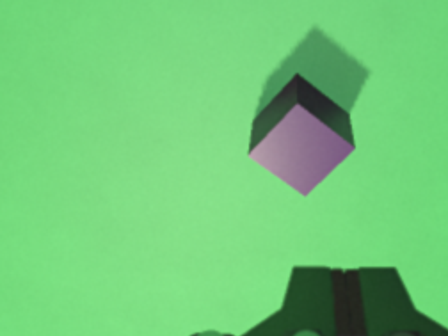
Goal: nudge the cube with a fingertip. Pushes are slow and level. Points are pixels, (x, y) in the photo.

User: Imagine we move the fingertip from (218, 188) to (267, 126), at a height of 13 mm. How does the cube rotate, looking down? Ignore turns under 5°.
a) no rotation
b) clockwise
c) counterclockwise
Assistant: b
